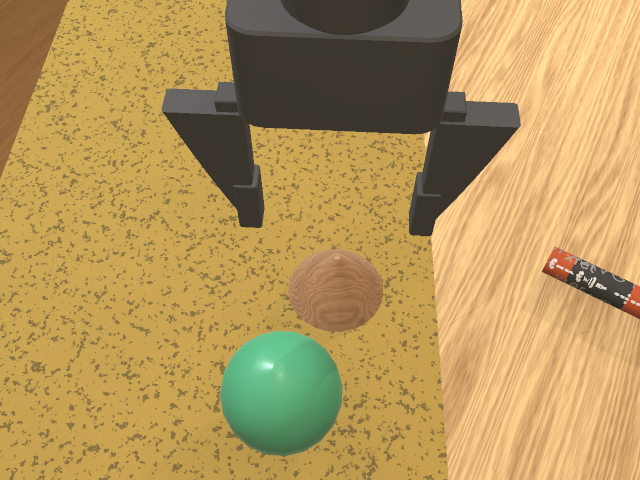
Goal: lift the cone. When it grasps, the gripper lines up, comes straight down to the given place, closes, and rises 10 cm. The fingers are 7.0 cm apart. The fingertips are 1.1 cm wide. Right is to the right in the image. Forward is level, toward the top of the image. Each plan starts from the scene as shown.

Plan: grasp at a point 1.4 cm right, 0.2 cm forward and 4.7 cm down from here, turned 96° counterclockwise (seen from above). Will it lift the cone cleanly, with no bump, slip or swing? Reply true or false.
false

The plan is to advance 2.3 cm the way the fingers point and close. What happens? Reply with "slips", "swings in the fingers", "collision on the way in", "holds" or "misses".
misses
